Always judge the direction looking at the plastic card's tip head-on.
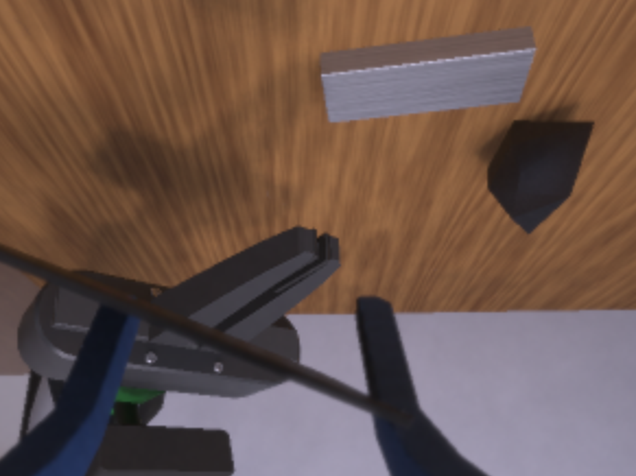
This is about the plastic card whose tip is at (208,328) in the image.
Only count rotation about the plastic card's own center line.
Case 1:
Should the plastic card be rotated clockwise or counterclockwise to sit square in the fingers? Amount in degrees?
22 degrees clockwise
